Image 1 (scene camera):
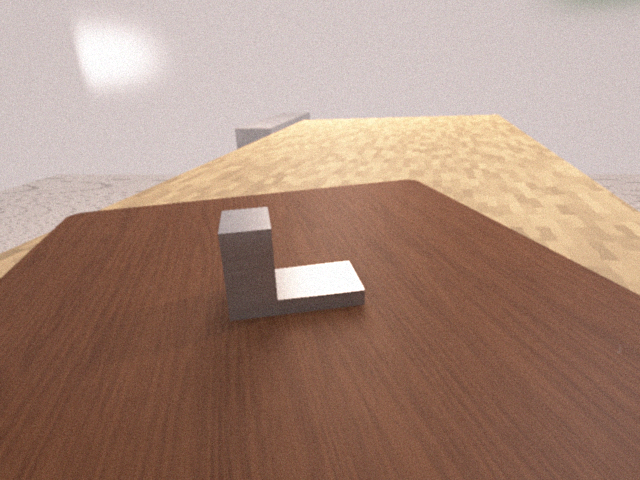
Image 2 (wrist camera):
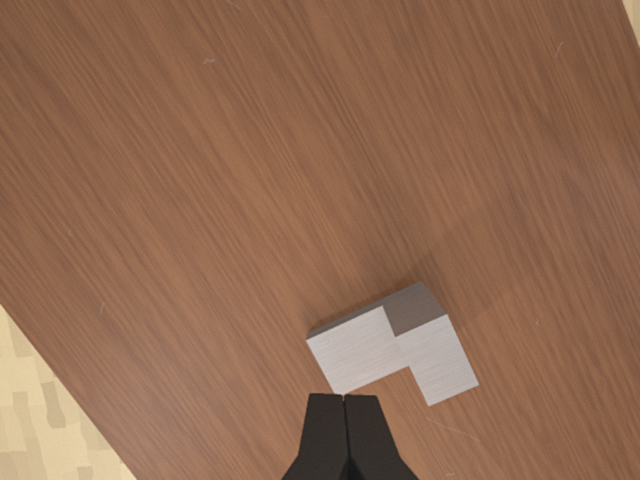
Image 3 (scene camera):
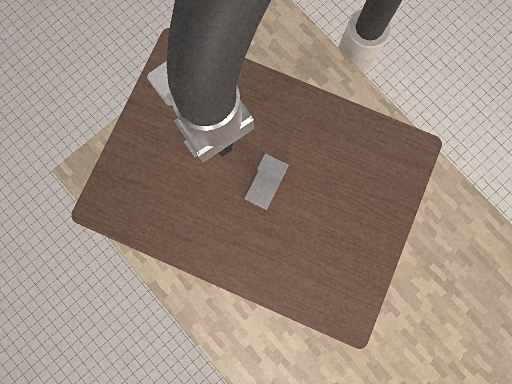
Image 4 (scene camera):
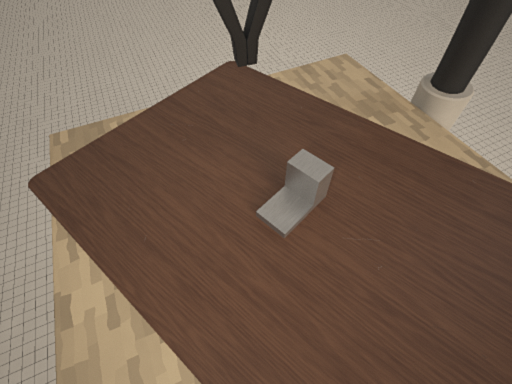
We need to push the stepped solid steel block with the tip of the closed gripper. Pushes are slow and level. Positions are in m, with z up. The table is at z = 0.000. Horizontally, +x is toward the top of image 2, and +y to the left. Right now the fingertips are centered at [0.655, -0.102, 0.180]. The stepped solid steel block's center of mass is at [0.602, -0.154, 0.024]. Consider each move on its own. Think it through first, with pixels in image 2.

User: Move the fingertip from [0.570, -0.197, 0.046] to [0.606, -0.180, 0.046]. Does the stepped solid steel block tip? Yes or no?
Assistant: Center of mass: [406, 341]
Path: [480, 404] to [456, 351]
The push is 0.046 m up, and the edge of the base is 0.028 m past the center of mass.
Tipping takes table friction over about 0.6, and most tables have less.
Answer: No

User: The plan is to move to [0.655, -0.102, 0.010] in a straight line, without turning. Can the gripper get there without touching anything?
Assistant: Path of the gripper's tip: [341, 417] to [327, 257]
Height above the table: 0.180 m to 0.010 m
Nothing is in the way.
Answer: Yes.

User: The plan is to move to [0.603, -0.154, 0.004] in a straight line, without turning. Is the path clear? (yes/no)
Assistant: Path of the gripper's tip: [341, 417] to [401, 327]
Height above the table: 0.180 m to 0.004 m
After 0.130 m, a finger hits the stepped solid steel block at [403, 353].
Answer: no

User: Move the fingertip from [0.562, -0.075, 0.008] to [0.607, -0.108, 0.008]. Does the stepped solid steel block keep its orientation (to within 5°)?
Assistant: Center of mass: [406, 341]
Path: [289, 383] to [335, 324]
Looking along the push, its line passes 0.040 m left of the center of mass.
Pushing on the left turns it clockwise.
Answer: No.

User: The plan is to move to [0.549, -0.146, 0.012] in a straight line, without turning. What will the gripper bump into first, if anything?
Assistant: Path of the gripper's tip: [341, 417] to [389, 402]
Height above the table: 0.180 m to 0.012 m
Nothing is in the way.
Answer: Nothing
